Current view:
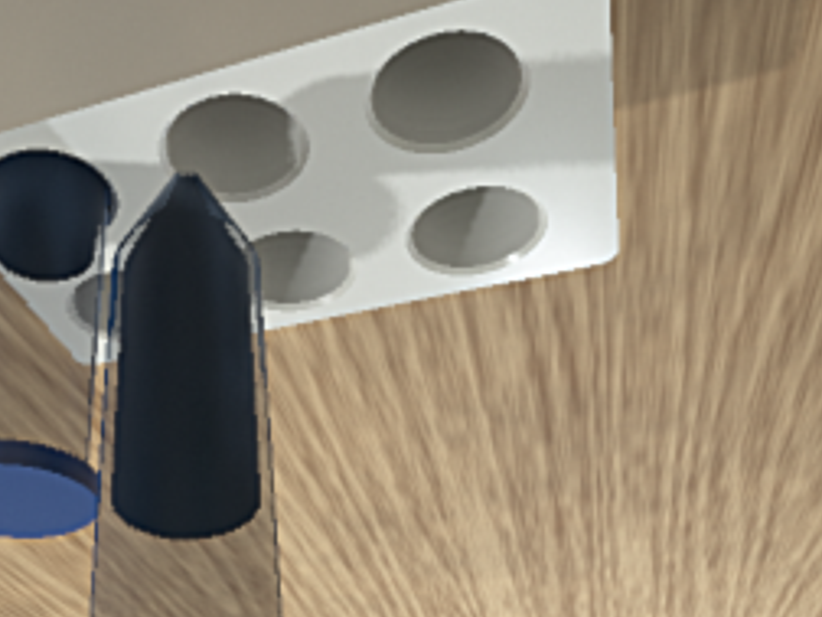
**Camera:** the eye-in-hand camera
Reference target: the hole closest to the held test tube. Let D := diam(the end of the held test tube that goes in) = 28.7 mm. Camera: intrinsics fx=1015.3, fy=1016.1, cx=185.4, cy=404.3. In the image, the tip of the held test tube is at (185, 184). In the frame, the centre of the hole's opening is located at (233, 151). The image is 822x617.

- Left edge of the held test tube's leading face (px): (168, 184)
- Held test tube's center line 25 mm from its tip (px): (185, 268)
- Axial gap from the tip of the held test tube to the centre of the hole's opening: 15.2 mm
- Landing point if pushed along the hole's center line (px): (187, 131)
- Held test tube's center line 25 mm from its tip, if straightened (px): (183, 280)

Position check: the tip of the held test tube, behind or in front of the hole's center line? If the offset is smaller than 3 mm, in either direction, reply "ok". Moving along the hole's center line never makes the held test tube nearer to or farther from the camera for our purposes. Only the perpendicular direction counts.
In front

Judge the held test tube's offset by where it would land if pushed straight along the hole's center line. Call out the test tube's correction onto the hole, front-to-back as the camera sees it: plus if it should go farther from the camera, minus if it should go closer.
+5.8 mm

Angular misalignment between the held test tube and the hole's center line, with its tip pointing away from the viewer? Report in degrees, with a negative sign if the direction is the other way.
8

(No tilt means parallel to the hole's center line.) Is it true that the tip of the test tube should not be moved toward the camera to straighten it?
No

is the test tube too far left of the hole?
yes

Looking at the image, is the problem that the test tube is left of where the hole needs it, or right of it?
It's left of it.
